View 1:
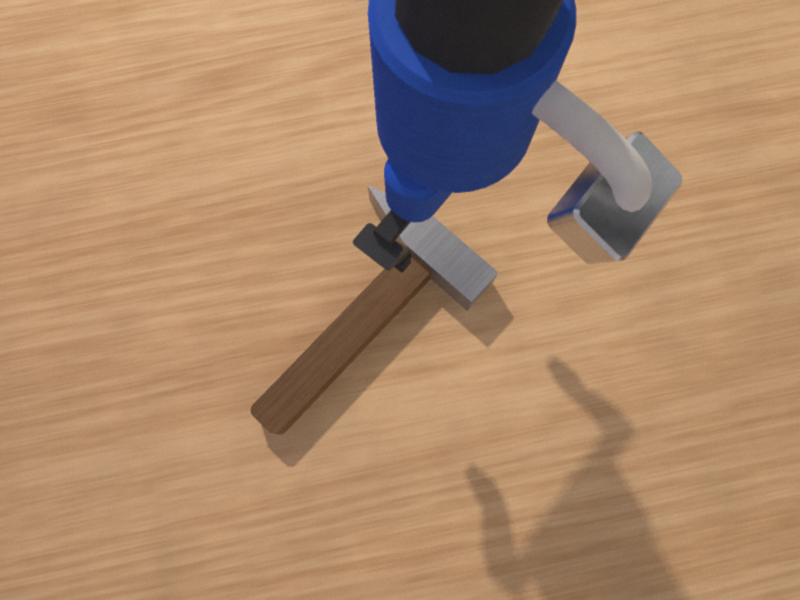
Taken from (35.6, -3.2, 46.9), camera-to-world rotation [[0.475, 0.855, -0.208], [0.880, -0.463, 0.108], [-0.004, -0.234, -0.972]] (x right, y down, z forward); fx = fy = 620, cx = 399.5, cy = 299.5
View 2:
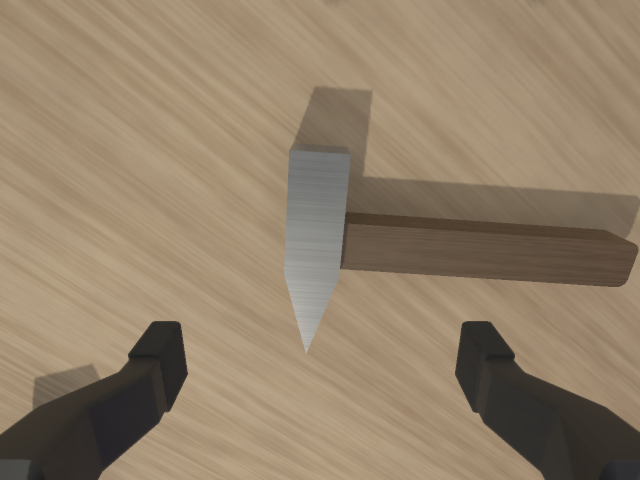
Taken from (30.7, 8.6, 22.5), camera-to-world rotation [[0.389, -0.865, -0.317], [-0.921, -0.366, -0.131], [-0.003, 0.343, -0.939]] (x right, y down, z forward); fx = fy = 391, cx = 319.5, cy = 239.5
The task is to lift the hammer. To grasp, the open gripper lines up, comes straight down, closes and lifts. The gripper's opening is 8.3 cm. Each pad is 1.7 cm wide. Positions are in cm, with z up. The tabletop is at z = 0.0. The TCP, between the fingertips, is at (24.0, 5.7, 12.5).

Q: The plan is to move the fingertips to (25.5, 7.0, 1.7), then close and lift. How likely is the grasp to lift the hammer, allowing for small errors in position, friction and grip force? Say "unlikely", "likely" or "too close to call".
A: likely

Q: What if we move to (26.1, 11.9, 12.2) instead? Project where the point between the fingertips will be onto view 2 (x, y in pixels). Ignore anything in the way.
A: (142, 209)

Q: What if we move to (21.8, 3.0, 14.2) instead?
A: (379, 475)

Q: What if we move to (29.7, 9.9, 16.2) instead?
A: (216, 118)

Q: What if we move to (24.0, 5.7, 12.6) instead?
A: (321, 351)
